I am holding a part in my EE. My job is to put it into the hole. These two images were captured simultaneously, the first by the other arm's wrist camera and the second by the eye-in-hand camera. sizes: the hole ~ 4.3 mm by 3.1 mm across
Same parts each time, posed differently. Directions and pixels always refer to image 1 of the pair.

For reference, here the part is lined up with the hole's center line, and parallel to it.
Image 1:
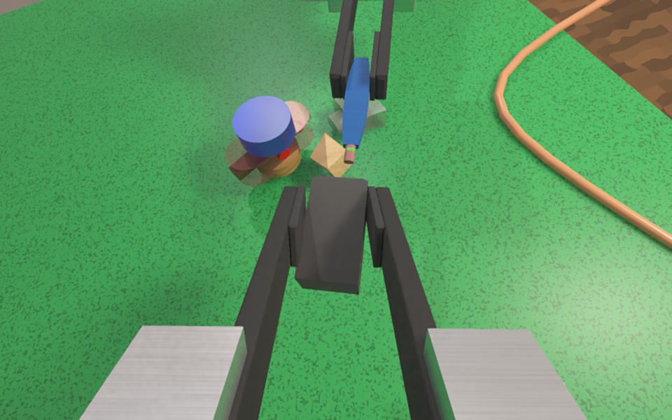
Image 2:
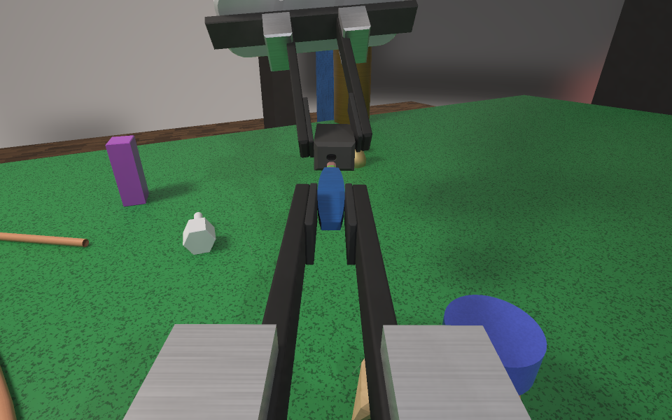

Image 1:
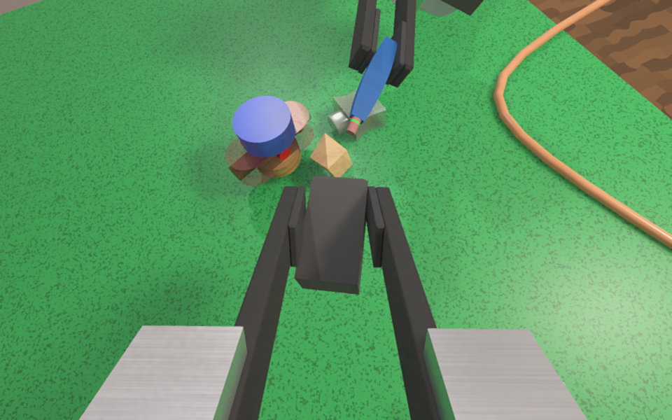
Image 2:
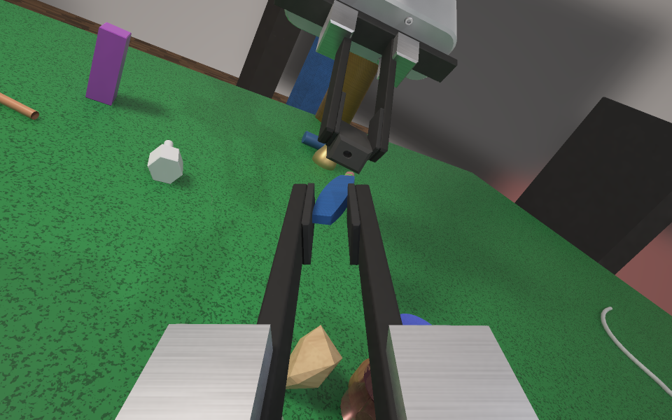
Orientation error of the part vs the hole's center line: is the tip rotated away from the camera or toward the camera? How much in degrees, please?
away, 2 degrees

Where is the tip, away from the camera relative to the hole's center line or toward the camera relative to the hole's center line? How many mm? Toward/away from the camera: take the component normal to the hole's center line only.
away, 1.1 mm

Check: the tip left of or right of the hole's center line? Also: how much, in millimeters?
left, 0.7 mm

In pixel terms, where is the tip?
(350, 133)

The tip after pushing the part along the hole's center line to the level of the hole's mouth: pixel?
(343, 186)

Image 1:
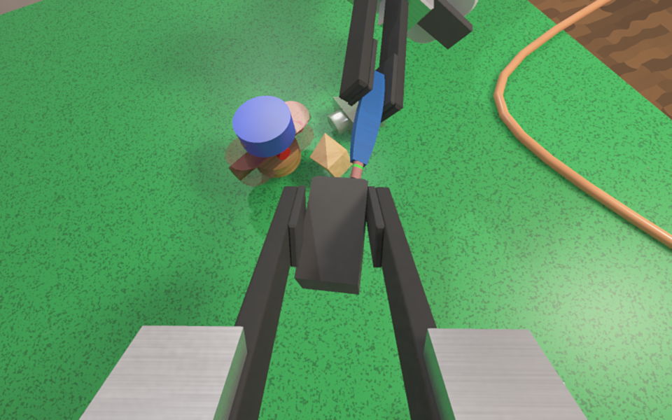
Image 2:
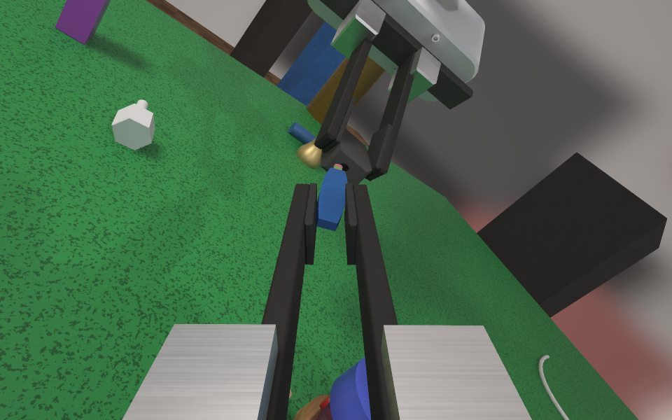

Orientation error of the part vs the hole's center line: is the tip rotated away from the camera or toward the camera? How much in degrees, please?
0 degrees

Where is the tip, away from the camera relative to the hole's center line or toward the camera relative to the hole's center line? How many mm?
away, 0.3 mm

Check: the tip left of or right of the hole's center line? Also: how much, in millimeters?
right, 3.0 mm

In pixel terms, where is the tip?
(354, 179)

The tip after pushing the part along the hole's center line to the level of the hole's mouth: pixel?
(354, 186)

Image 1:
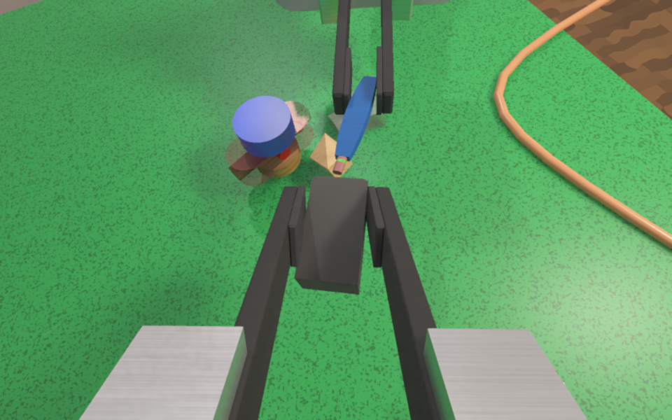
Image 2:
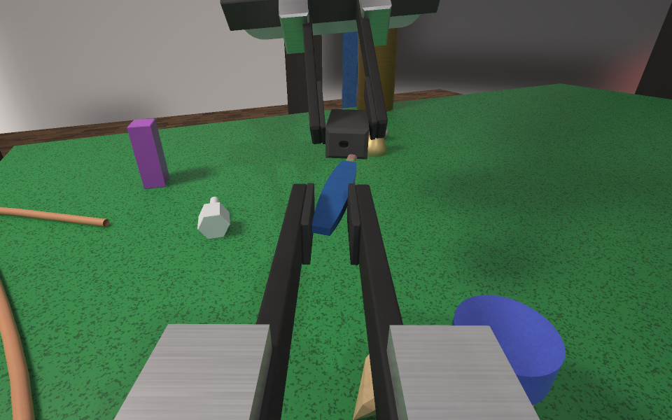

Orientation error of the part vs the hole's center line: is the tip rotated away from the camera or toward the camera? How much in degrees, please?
toward, 3 degrees

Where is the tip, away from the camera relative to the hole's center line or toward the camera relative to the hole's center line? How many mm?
away, 3.6 mm

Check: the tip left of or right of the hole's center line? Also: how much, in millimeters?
left, 3.6 mm

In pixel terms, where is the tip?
(337, 172)

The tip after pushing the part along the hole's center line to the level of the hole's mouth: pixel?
(334, 188)
